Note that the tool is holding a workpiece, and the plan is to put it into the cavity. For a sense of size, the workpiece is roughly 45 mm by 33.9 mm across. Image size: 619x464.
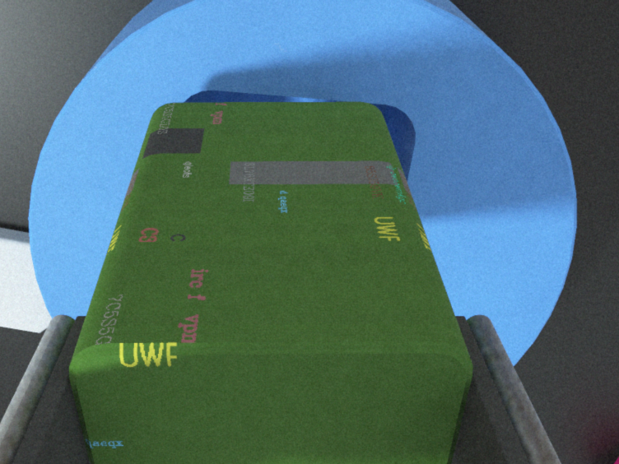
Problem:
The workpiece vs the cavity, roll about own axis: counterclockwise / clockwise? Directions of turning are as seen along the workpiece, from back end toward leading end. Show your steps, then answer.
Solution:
Across its leading end, its midline runs from (161, 181) to (373, 180)
Matched to the cavity, that would run from (160, 173) to (372, 188)
So it's rolled about 5° counterclockwise
So: Counterclockwise
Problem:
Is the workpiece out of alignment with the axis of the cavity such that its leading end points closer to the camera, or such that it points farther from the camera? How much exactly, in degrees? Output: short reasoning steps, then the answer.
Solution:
If it were straight, the workpiece would be seen about 24° from end-on
It's seen about 27° from end-on
Its back end leans 27 - 24 = 3° farther from the camera, so its leading end points closer to the camera
So: Closer, 3 degrees
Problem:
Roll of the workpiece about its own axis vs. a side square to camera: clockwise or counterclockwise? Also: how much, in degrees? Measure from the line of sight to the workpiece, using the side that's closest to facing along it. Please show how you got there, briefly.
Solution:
Across its leading end, its midline runs from (161, 181) to (373, 180)
Square to the camera, that would run from (161, 182) to (374, 179)
So it's rolled about 1° clockwise
So: Clockwise, 1 degree
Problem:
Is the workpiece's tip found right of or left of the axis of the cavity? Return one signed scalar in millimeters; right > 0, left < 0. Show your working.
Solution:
Leading end at (267, 181), cavity at (290, 186)
Gap along the axis ≈ 10.5 mm
Pushed straight in, it lands at (268, 160)
Its miss has a component of 21.9 px left
Scale that way ≈ 4.6 px/mm
Offset = 21.9 / 4.6 = 4.8 mm
So: -4.8
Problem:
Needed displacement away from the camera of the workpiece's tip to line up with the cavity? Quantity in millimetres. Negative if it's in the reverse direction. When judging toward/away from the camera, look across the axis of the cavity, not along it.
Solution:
6.1
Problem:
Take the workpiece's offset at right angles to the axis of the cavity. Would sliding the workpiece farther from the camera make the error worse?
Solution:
No
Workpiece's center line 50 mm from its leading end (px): (269, 342)
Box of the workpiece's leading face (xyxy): [153, 104, 381, 248]
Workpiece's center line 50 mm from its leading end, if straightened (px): (265, 327)
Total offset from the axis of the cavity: 7.7 mm
